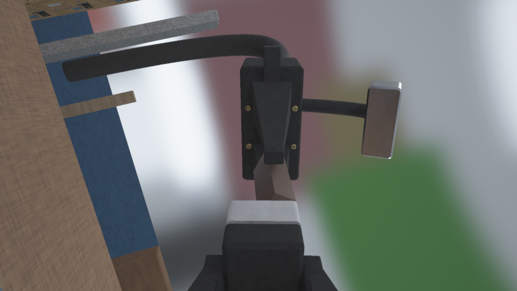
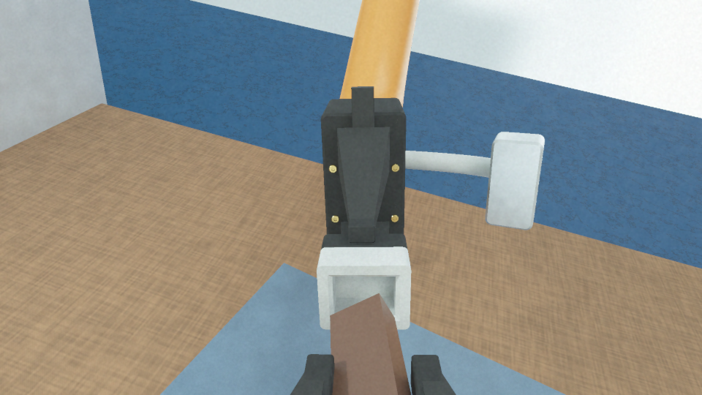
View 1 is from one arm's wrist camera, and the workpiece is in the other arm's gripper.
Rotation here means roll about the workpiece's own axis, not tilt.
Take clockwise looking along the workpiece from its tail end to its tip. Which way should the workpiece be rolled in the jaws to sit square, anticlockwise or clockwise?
Clockwise
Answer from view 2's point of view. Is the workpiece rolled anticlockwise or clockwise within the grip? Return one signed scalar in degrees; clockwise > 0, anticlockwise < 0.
-26
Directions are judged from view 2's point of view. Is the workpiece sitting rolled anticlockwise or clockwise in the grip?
Anticlockwise
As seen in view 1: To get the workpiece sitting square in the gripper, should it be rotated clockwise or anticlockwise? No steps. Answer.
Anticlockwise
